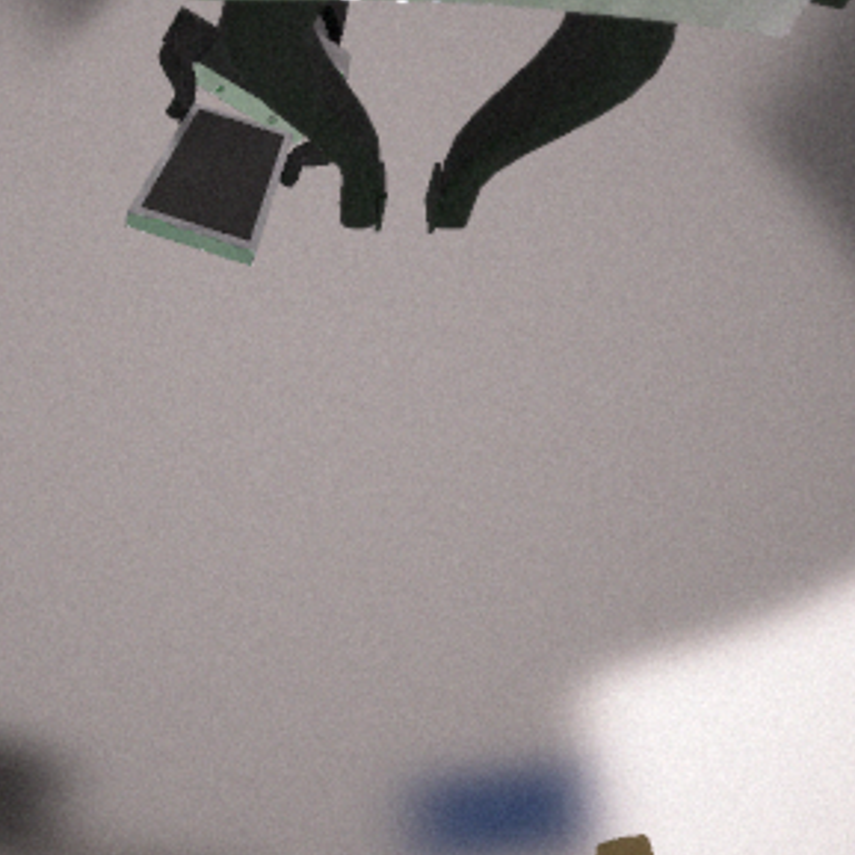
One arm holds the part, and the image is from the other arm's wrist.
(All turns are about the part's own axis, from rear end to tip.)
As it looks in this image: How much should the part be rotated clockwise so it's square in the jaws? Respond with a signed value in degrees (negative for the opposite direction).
15
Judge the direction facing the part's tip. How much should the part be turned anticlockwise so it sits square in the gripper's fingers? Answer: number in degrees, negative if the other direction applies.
-15
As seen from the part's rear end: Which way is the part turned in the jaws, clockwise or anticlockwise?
Clockwise
